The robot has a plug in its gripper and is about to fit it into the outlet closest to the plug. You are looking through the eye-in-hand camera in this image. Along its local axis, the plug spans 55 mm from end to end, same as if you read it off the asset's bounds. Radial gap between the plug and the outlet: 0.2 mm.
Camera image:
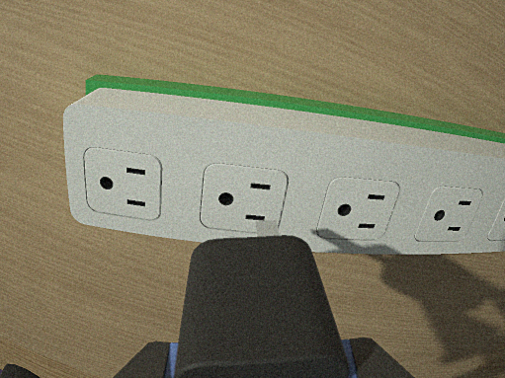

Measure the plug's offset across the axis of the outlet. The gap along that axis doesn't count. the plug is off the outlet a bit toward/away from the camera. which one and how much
away, 5 mm
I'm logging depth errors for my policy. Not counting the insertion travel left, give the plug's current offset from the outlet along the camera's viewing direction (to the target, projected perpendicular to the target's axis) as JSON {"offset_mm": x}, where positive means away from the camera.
{"offset_mm": 5}
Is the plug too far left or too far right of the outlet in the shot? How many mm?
Right, 2 mm
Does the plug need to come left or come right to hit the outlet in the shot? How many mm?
Left, 2 mm
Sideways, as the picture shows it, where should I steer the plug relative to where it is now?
Further left
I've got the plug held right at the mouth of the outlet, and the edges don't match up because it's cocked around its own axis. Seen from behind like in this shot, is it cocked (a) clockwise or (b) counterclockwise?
b
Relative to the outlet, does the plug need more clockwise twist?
Yes.
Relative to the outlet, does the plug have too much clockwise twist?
No.
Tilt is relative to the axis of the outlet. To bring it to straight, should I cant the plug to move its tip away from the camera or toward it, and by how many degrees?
Tip toward the camera, 2°
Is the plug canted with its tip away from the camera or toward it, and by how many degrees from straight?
Tip away from the camera, 2°
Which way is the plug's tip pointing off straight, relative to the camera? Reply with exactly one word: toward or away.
away
